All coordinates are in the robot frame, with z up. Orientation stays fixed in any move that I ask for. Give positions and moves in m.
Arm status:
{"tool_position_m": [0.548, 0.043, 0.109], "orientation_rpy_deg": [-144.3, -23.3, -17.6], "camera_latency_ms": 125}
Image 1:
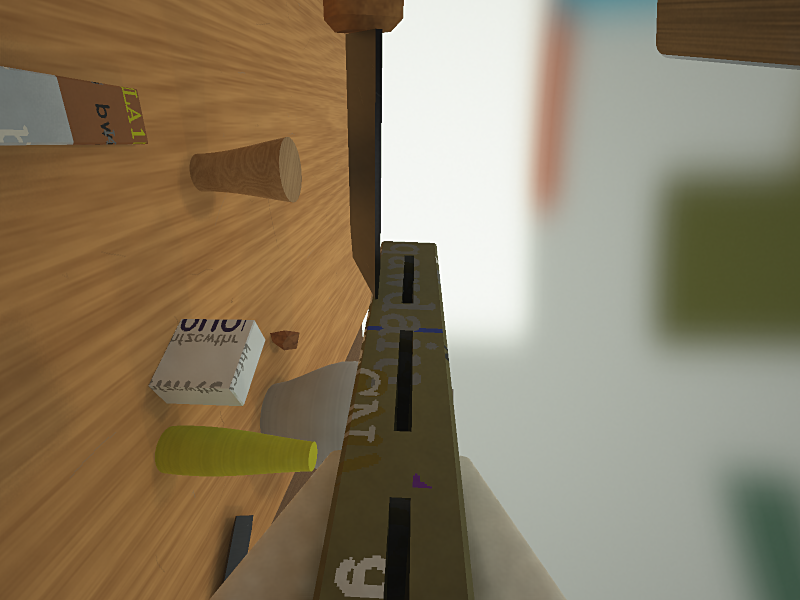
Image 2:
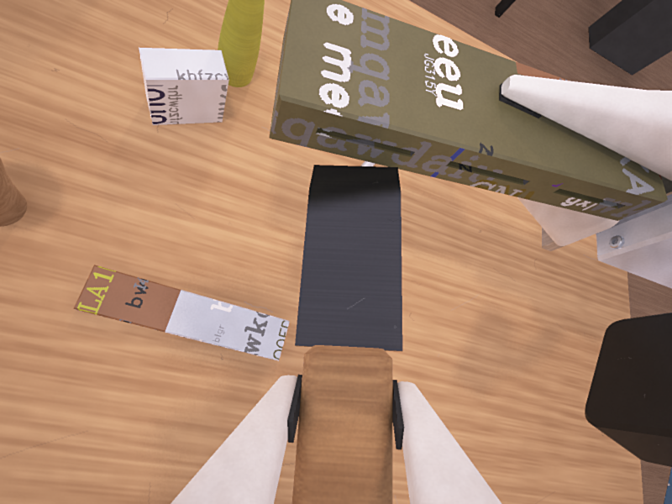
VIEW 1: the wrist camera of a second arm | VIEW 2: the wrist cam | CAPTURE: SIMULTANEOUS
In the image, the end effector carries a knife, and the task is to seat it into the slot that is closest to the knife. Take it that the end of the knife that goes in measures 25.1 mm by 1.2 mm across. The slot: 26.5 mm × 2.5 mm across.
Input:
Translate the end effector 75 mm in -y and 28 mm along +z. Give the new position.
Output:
[0.548, -0.032, 0.137]
